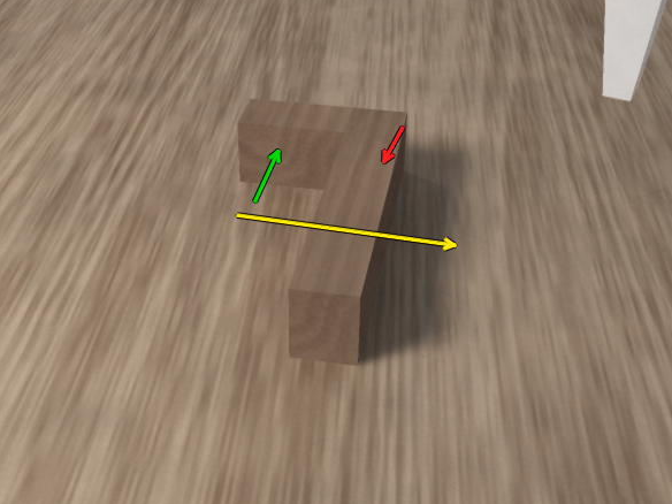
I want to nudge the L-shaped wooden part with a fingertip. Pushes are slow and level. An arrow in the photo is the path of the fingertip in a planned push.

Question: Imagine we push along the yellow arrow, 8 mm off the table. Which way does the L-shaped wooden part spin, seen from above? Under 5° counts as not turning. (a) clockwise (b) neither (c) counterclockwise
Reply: c
